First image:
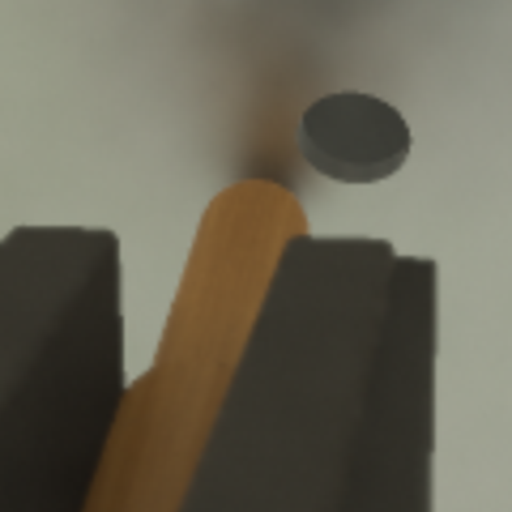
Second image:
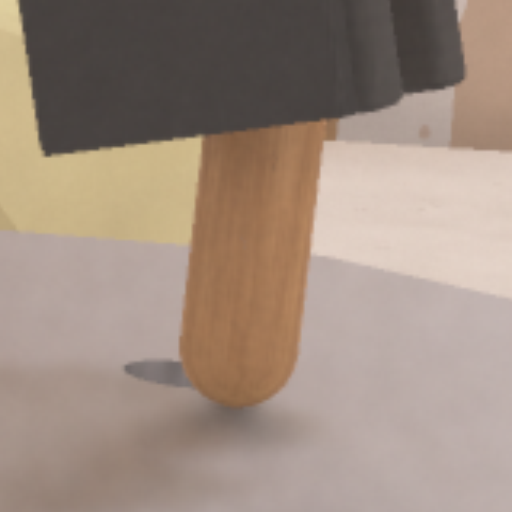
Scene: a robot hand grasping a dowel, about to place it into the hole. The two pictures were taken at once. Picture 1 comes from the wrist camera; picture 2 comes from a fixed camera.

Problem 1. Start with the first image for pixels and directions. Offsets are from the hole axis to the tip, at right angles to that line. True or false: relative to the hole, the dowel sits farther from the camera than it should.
True
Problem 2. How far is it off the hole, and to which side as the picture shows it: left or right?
6 mm to the left
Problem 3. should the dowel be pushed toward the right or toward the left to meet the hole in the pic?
toward the right
